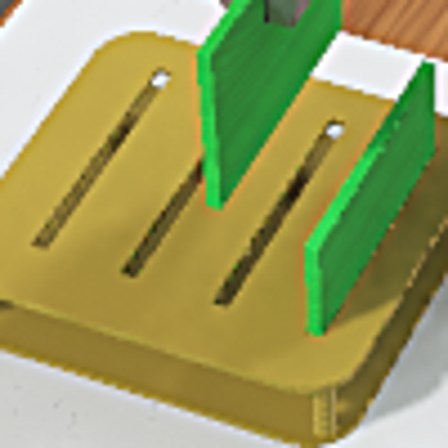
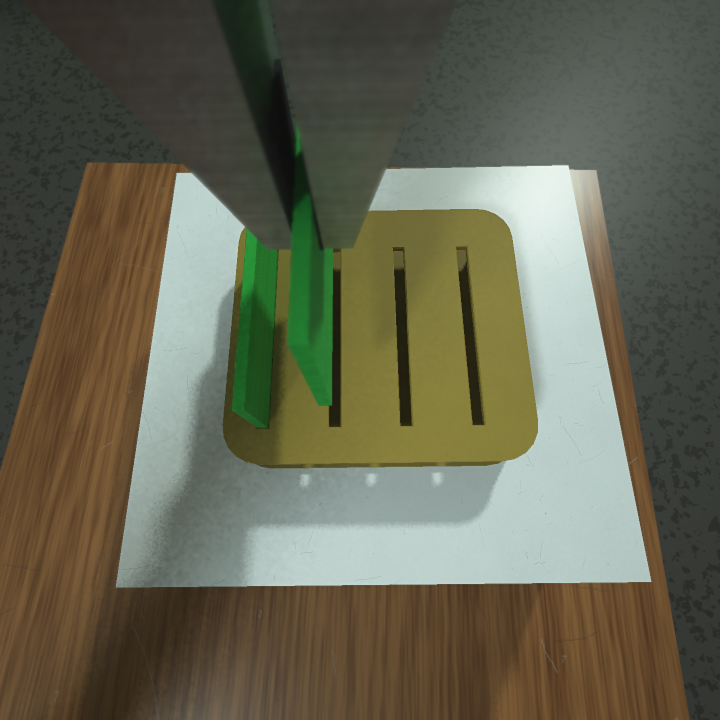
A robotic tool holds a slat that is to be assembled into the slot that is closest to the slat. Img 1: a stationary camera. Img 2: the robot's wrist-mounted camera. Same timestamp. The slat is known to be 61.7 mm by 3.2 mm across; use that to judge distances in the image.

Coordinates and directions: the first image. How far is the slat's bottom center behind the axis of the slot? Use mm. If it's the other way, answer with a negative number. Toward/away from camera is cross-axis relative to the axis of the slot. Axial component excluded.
-0.2
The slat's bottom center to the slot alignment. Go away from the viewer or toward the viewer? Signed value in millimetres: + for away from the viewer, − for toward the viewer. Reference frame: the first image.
0.2
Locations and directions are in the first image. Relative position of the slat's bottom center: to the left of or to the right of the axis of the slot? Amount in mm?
0.1 mm right
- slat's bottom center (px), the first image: (277, 114)
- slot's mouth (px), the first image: (281, 209)
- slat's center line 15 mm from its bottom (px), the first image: (274, 61)
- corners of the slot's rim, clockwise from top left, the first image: (332, 117), (346, 121), (228, 306), (212, 301)
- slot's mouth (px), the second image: (334, 331)
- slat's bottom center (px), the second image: (326, 290)
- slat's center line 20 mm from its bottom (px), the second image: (318, 246)
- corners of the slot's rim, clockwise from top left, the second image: (330, 248), (340, 248), (340, 426), (328, 426)
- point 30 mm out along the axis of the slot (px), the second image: (326, 287)
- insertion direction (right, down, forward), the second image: [0.01, 0.30, 0.95]
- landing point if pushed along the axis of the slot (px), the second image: (334, 331)
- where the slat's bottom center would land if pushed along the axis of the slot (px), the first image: (281, 209)
